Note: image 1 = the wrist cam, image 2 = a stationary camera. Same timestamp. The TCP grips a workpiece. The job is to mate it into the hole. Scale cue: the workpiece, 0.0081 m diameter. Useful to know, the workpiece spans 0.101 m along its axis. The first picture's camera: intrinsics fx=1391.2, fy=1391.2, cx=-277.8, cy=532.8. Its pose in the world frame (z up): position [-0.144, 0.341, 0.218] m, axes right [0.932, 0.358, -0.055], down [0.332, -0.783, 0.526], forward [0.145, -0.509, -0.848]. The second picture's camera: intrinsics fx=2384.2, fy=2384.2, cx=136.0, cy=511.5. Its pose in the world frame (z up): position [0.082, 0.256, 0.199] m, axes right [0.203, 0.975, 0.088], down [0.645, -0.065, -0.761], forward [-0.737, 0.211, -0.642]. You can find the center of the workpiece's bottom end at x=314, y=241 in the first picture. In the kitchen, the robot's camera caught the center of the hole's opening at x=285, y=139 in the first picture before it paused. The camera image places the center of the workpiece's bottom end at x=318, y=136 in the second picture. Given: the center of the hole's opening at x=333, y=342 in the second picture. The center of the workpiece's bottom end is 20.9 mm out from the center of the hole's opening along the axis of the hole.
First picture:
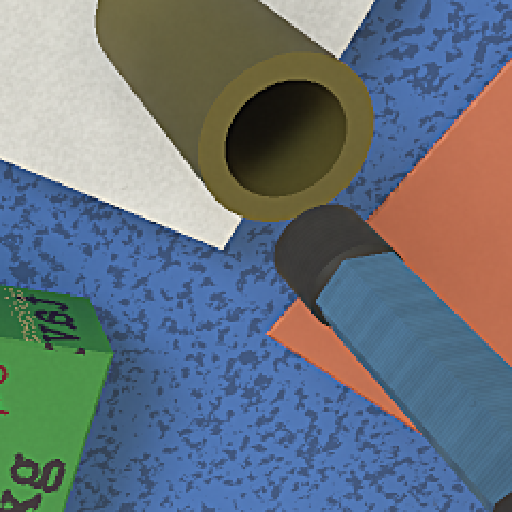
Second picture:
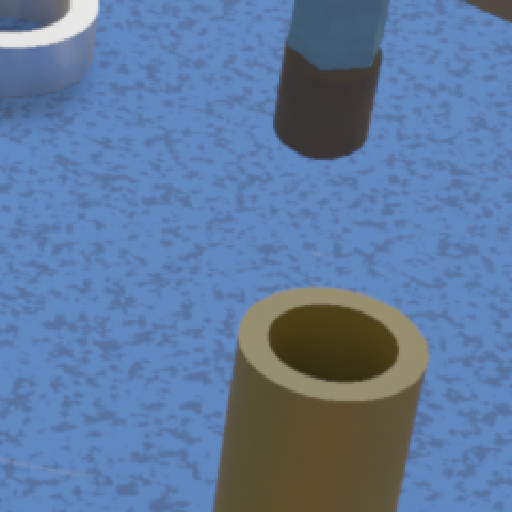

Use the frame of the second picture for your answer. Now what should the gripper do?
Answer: Tilt the workpiece's back end 9° away from the camera, pivoting on its leading end. Shift the workpiece 4.2 mm right. Then guide it straight in.
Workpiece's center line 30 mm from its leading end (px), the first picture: x=481, y=419
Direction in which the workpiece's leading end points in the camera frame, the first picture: [-0.07, -0.60, 0.79]
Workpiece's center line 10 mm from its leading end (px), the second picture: x=335, y=42
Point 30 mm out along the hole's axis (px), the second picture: x=384, y=48
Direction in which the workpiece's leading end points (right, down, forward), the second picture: [-0.08, 0.65, 0.75]
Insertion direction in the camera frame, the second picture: [-0.09, 0.76, 0.64]
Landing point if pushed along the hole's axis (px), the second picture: x=287, y=336
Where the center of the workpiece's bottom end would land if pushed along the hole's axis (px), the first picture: x=252, y=170
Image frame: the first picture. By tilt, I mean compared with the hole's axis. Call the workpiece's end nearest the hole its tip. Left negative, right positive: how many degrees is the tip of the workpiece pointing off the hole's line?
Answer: -7°
